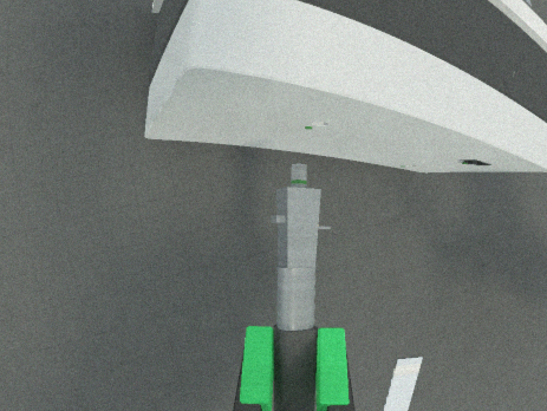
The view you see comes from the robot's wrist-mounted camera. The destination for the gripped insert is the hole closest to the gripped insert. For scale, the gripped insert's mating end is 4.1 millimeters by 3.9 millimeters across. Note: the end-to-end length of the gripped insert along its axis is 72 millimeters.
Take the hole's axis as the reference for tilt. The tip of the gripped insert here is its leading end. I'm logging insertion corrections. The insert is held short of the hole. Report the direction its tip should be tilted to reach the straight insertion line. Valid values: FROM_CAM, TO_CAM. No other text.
TO_CAM
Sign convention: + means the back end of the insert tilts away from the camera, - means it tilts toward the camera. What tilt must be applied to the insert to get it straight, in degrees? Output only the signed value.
+3
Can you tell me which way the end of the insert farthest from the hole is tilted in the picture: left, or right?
Right
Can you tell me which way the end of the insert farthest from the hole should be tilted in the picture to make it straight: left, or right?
Left
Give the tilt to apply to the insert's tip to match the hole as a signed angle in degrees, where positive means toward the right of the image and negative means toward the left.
+2°
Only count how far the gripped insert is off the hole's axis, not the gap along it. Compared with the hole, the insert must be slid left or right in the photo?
Right
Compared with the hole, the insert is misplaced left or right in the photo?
Left
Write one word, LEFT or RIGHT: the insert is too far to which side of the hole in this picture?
LEFT
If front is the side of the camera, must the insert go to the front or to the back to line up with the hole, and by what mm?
To the front, 7.7 mm.
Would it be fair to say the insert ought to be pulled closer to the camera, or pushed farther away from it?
pulled
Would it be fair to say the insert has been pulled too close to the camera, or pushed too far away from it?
pushed
